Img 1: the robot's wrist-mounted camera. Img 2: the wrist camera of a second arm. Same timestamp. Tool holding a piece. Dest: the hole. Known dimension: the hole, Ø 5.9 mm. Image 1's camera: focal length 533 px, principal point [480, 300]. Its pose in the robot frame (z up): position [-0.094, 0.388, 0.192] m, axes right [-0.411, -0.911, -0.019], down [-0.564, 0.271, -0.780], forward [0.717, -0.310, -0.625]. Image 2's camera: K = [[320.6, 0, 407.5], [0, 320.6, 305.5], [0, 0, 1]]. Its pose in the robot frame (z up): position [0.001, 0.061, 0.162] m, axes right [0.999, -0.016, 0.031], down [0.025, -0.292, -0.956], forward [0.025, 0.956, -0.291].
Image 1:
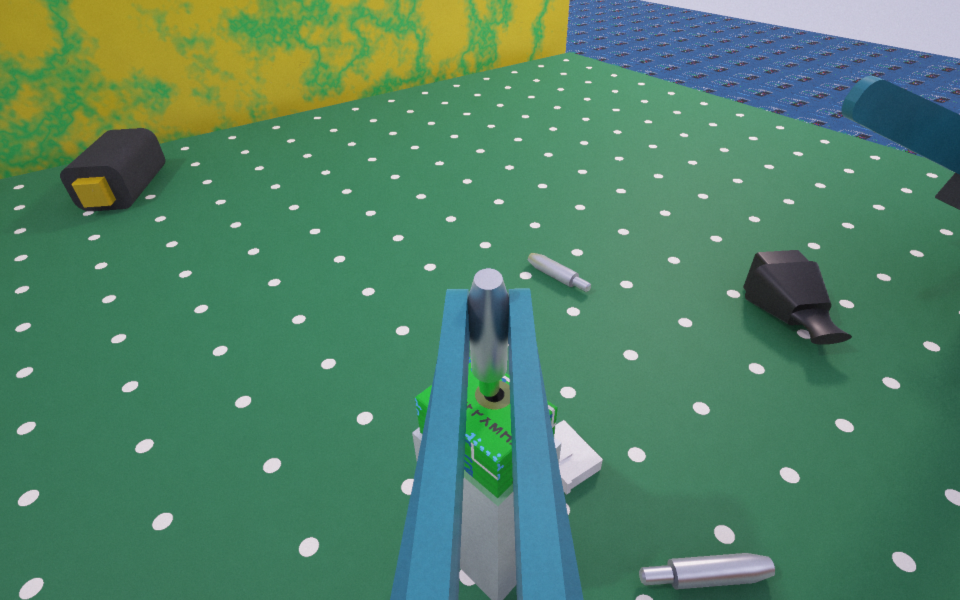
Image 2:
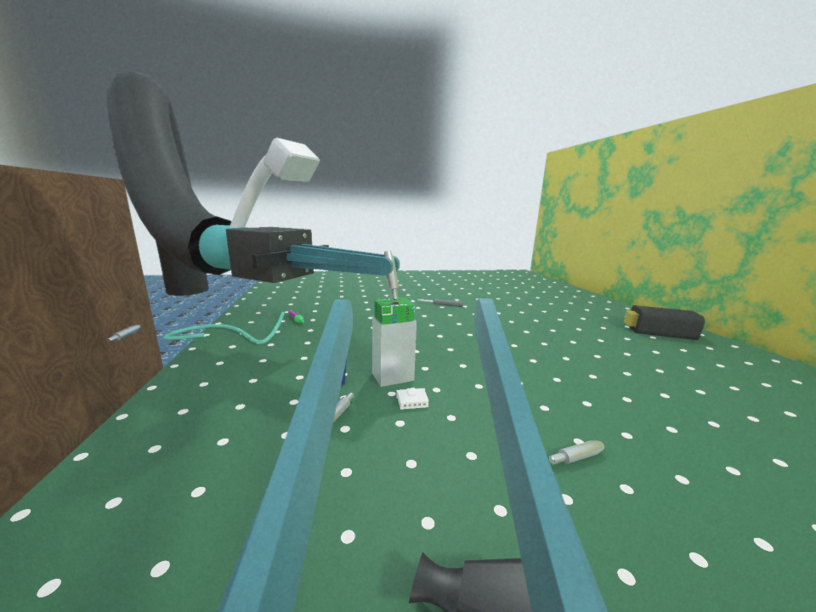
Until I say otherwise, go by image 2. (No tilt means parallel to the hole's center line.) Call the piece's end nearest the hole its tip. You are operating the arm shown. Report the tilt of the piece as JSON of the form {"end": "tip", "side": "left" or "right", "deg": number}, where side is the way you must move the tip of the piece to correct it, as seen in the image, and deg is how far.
{"end": "tip", "side": "left", "deg": 10.0}
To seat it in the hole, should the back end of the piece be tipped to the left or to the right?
right
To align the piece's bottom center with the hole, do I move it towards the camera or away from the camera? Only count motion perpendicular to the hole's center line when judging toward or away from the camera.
Towards
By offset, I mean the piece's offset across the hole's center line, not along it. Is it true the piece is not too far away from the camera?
No
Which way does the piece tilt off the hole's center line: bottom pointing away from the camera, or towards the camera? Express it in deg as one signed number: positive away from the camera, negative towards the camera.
-4.7
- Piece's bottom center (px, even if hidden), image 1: [489, 389]
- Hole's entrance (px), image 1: [494, 394]
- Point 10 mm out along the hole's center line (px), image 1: [494, 369]
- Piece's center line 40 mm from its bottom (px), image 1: [488, 294]
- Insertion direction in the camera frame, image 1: [0.02, 0.78, 0.63]
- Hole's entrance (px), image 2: [395, 303]
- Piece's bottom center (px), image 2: [395, 299]
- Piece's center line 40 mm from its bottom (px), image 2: [388, 256]
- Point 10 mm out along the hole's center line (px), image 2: [395, 292]
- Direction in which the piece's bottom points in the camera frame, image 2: [0.15, 0.97, 0.22]
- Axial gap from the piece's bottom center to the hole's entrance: 3.1 mm
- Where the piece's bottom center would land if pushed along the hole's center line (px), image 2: [395, 302]
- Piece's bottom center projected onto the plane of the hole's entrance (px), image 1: [489, 396]
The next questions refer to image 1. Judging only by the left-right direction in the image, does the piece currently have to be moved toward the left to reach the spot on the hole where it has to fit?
No
